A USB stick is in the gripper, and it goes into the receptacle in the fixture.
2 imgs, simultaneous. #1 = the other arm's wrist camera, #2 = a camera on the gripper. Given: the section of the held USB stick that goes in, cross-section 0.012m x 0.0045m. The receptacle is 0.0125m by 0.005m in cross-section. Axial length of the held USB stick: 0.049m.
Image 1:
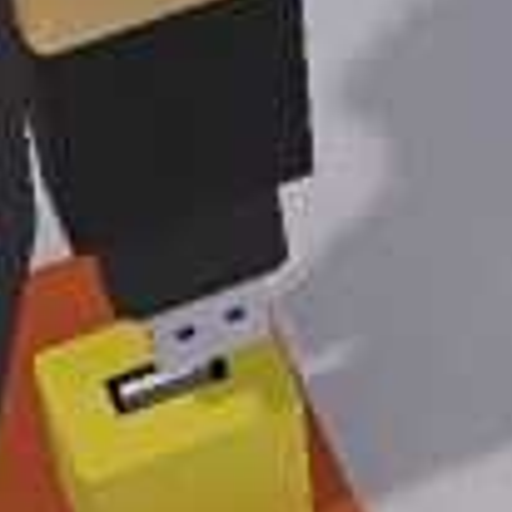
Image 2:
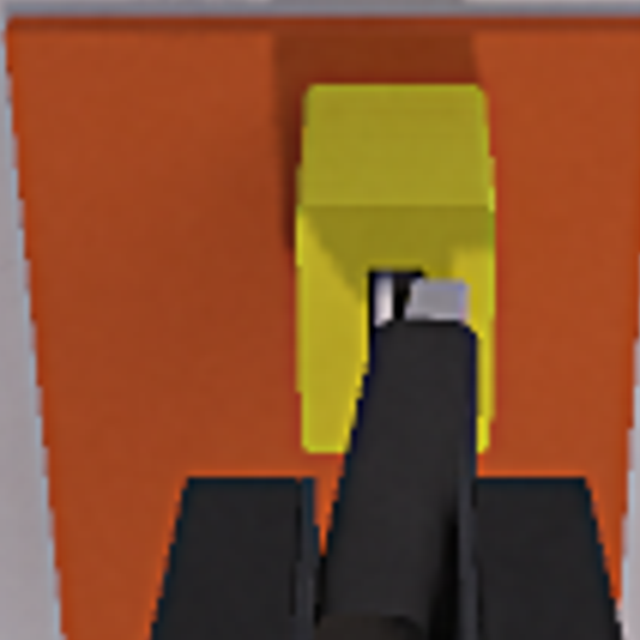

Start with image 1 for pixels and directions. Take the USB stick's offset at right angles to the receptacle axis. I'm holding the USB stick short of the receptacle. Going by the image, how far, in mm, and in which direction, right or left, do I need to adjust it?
4.9 mm, left
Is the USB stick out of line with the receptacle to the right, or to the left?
right
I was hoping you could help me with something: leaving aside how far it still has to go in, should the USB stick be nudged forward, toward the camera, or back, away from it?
back
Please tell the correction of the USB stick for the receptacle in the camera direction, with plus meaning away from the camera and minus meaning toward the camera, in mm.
+2.5 mm
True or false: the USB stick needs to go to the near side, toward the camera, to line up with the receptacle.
False
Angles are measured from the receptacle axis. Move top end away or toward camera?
toward
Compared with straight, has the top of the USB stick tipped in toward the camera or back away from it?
It has tipped 6 degrees back away from the camera.
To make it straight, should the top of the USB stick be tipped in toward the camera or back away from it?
It should be tipped 6 degrees in toward the camera.
